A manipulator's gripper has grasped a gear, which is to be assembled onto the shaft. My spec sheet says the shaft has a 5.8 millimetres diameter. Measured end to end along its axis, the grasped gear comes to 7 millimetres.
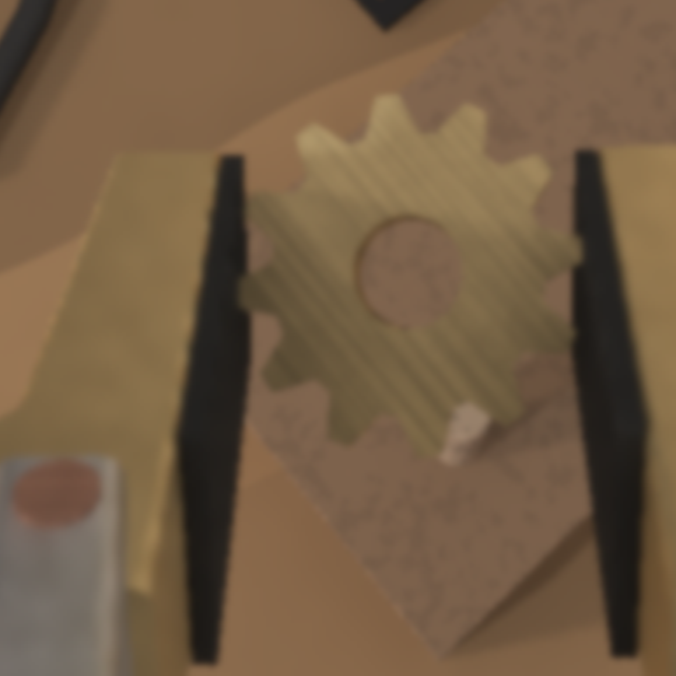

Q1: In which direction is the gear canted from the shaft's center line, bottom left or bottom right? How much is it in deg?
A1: Right, 3°
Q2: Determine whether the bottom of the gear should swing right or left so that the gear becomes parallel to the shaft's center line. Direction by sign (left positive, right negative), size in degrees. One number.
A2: 3
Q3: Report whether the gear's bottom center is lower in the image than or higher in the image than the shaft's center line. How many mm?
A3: Higher, 0.1 mm
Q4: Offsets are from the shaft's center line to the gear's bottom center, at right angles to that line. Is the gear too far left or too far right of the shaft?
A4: left
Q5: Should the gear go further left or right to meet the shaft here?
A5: right
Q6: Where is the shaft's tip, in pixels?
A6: [465, 411]
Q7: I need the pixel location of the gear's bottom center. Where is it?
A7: [412, 274]
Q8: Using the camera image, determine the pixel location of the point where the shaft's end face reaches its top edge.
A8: [465, 383]
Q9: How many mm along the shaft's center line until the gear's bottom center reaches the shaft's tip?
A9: Unclear from nearly end-on: probably 82 to 106 mm. A side view would settle it.
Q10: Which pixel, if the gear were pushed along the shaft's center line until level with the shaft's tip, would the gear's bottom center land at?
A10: [409, 410]
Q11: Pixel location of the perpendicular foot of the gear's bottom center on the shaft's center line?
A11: [500, 275]
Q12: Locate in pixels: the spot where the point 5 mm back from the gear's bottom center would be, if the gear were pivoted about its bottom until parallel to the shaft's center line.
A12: [413, 261]
